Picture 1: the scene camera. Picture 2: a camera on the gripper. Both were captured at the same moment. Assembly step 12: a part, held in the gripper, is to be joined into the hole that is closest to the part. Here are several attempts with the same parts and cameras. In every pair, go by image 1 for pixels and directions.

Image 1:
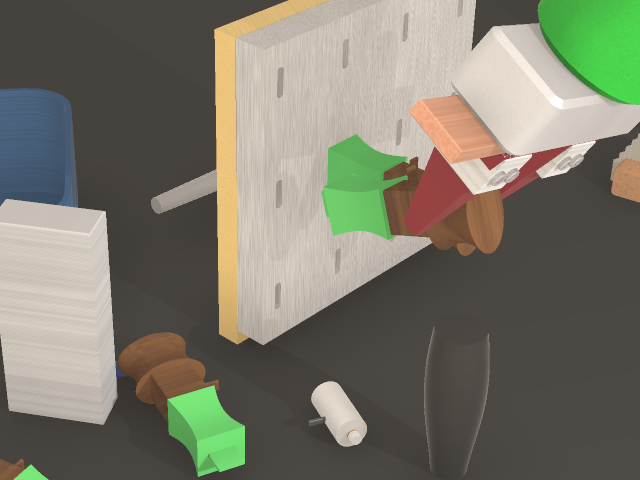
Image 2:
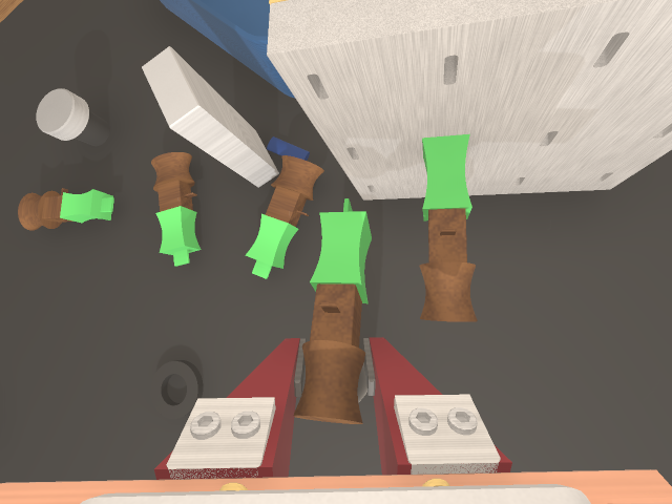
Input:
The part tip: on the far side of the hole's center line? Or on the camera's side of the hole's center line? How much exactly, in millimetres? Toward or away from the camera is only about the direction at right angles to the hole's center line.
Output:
camera's side, 4 mm

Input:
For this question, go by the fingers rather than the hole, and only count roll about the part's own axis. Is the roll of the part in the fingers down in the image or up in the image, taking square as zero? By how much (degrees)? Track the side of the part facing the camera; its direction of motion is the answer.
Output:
down, 11 degrees

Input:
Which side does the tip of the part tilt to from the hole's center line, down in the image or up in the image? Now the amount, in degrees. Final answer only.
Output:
down, 16 degrees

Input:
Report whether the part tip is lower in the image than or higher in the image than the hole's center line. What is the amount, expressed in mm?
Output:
higher, 5 mm

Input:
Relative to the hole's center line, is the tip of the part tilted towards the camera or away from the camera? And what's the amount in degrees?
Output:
away, 12 degrees
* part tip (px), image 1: (325,203)
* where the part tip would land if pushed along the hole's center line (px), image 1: (279,181)
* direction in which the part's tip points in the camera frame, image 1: [-0.72, -0.05, 0.69]
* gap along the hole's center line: 24 mm

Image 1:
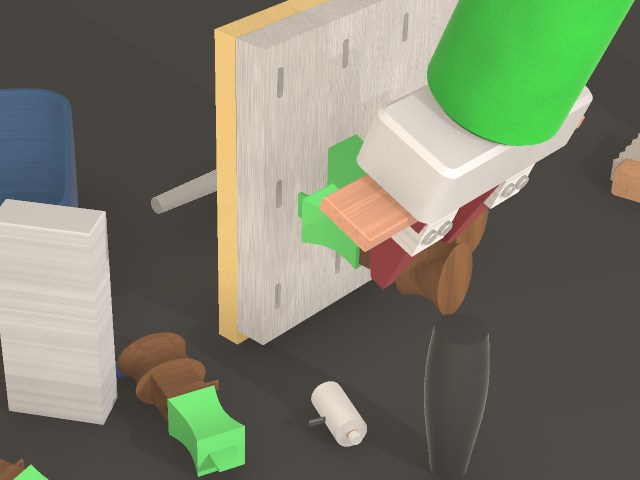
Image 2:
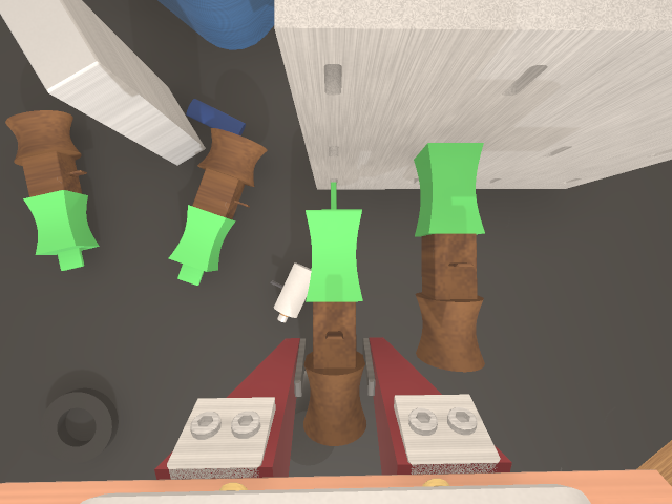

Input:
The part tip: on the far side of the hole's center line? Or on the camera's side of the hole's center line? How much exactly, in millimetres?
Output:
0 mm

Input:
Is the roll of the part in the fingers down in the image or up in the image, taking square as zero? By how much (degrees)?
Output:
0 degrees

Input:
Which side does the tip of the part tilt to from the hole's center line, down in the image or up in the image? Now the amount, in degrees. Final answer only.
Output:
0 degrees

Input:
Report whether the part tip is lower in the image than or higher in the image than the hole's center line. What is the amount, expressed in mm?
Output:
0 mm

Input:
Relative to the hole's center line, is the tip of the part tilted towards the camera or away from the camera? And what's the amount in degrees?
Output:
0 degrees
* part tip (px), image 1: (299,204)
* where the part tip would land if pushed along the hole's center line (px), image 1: (279,194)
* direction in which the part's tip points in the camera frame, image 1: [-0.74, -0.37, 0.56]
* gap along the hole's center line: 11 mm

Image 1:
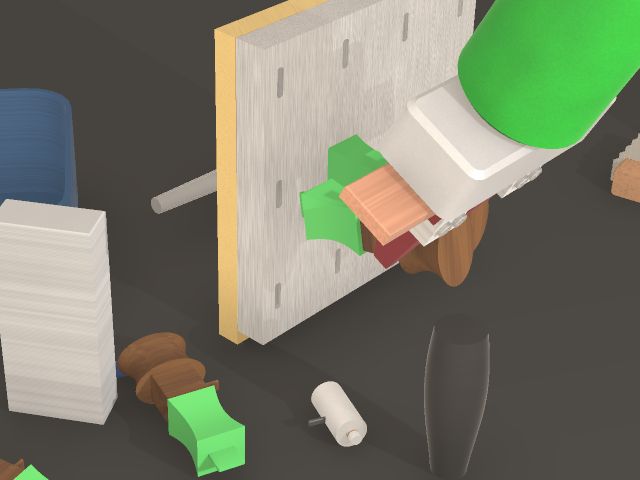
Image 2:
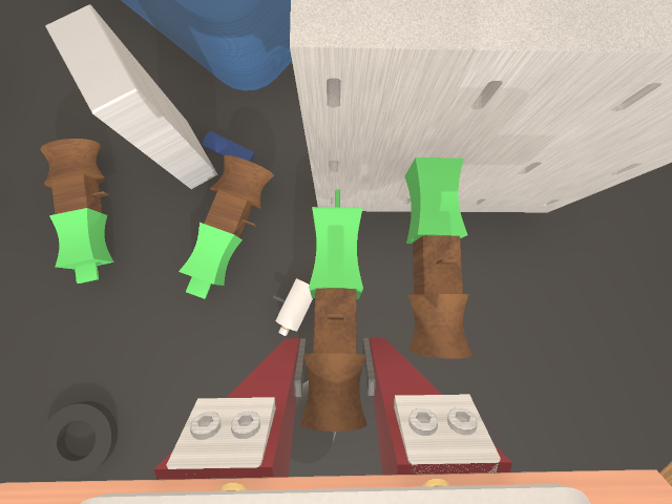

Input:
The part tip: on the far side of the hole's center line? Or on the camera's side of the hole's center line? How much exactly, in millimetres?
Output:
far side, 1 mm

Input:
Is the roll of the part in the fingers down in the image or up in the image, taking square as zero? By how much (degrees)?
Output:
0 degrees

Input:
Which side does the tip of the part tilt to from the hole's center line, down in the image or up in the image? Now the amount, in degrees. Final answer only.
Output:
down, 8 degrees

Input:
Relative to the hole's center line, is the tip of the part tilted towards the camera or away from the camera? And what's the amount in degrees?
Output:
away, 7 degrees
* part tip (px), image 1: (302,204)
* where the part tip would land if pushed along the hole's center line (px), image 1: (281,194)
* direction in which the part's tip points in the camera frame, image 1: [-0.72, -0.22, 0.66]
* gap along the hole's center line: 11 mm
